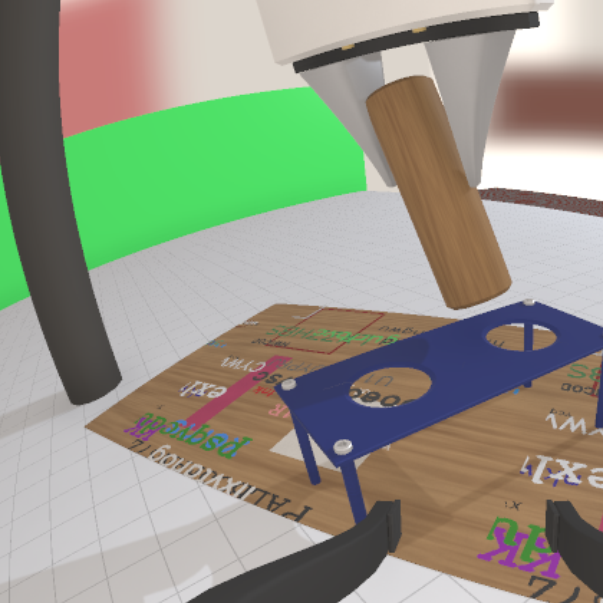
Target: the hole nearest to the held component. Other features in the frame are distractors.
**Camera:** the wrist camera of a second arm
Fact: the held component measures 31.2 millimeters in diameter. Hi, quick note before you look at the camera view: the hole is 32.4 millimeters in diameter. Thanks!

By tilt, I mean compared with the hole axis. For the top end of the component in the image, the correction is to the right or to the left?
right
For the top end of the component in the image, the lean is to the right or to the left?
left
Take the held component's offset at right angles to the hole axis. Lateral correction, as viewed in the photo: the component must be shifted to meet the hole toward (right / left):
Right
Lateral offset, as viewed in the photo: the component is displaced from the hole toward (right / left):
Left
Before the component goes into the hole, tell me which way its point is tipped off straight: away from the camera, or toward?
Toward
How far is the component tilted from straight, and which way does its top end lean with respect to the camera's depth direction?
7.7 degrees, top end away from the camera
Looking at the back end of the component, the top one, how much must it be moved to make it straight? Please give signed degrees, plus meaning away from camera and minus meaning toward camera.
-7.7°
